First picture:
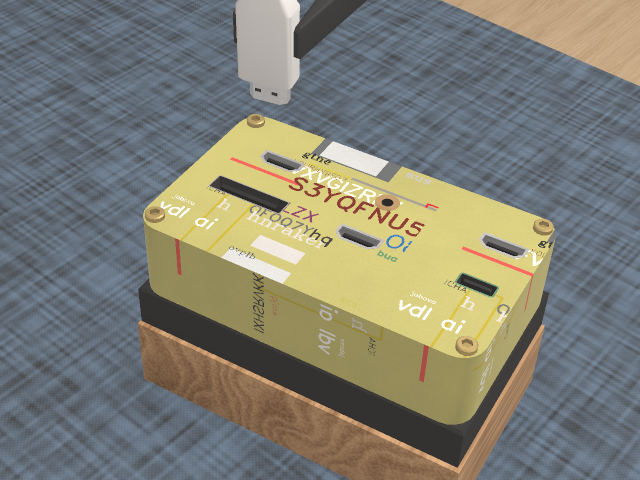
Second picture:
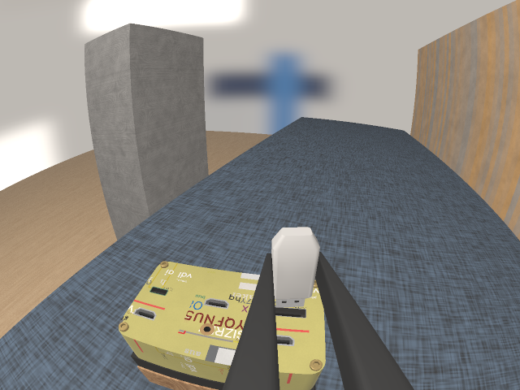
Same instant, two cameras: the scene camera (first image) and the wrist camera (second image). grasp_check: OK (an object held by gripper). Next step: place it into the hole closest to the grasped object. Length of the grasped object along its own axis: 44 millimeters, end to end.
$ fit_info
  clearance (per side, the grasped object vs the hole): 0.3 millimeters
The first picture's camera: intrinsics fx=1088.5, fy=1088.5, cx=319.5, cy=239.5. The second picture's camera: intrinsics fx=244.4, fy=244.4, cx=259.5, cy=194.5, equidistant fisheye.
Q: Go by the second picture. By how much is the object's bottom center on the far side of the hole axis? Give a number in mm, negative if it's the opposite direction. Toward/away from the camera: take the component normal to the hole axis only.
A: 4
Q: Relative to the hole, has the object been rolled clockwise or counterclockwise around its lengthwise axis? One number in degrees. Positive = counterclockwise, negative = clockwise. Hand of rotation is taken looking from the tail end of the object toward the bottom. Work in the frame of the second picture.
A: 8.4
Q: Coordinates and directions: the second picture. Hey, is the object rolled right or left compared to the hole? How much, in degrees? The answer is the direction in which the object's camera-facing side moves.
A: right, 8.4 degrees
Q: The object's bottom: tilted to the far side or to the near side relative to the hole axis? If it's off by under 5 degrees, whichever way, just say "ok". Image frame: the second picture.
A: ok
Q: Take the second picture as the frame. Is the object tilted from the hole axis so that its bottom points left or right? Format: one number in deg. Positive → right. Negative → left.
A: 1.0
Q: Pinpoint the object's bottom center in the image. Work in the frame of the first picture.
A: (269, 98)
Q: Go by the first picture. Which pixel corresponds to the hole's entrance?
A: (280, 162)
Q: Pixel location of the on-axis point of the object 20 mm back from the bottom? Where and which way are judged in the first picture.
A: (268, 50)
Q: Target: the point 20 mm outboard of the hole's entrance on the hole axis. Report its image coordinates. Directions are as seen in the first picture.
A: (281, 117)
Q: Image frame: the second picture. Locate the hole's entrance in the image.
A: (280, 340)
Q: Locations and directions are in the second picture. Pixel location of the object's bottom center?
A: (289, 304)
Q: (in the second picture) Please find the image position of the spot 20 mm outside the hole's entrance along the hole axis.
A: (282, 321)
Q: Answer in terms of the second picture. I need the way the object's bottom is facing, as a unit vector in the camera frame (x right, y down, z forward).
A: [0.00, 0.92, 0.38]
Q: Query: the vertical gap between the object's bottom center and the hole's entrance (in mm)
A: 30 mm
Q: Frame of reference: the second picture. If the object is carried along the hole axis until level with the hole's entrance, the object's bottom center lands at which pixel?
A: (284, 334)
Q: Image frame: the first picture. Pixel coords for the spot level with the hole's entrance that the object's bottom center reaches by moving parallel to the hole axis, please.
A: (269, 166)
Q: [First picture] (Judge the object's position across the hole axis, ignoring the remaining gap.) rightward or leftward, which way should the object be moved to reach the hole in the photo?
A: rightward
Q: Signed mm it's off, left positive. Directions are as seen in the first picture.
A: 4 mm
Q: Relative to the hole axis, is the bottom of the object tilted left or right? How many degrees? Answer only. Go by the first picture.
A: right, 0.8 degrees
